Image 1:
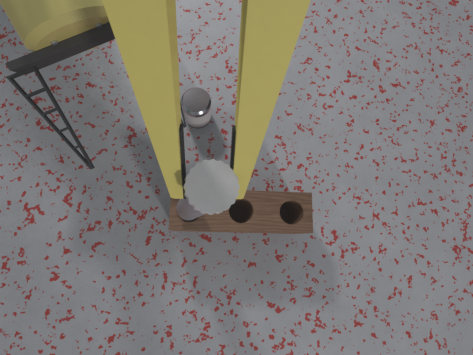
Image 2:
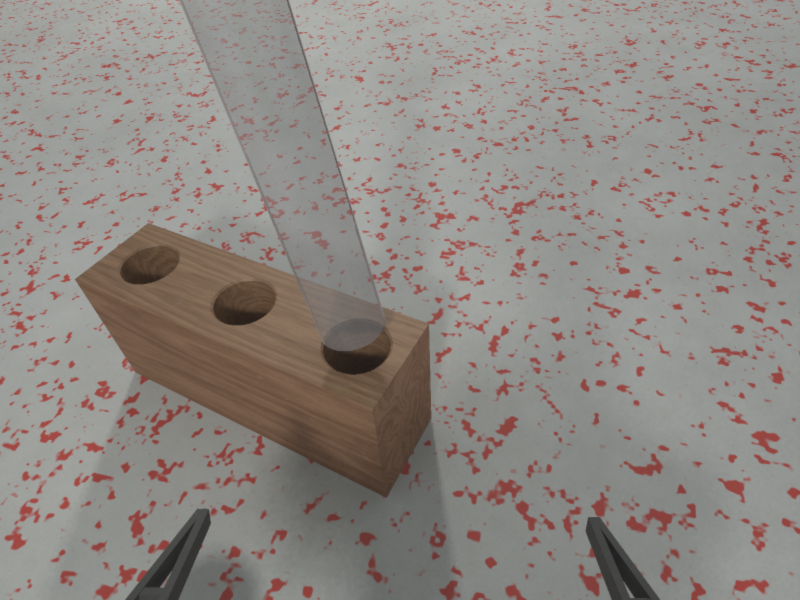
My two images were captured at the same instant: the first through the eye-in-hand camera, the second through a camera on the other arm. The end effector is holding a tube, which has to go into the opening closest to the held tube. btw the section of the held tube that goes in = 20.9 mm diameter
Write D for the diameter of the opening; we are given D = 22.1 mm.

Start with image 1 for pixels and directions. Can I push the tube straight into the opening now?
Not yet. Tilt the tube's back end 10 deg to the left, pivoting on its tip. Then push it straight in.
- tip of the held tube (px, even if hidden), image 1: (188, 208)
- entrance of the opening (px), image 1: (189, 209)
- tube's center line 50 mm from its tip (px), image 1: (195, 202)
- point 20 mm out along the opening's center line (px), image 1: (187, 206)
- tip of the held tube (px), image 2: (353, 328)
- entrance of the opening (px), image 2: (356, 345)
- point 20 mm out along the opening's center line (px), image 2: (349, 302)
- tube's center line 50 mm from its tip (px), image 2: (303, 190)
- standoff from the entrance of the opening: 0.008 m
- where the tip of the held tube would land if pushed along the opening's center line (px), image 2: (356, 345)
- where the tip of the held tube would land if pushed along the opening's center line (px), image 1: (189, 209)

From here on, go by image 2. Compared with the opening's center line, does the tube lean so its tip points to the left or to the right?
right
